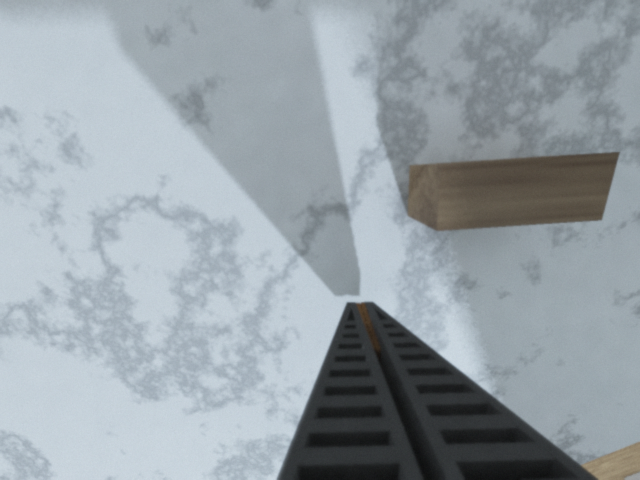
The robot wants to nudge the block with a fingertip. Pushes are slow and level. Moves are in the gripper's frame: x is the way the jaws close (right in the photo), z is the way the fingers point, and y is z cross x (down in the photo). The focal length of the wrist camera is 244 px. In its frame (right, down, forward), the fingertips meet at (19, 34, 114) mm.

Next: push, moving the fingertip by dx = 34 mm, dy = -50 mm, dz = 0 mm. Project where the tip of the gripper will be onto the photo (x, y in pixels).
(445, 205)

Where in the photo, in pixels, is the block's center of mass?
(494, 189)

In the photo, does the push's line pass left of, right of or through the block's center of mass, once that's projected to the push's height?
Left of it

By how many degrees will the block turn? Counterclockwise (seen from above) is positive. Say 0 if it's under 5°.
-17

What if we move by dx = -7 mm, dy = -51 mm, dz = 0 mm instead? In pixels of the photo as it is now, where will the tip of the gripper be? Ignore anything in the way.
(345, 204)
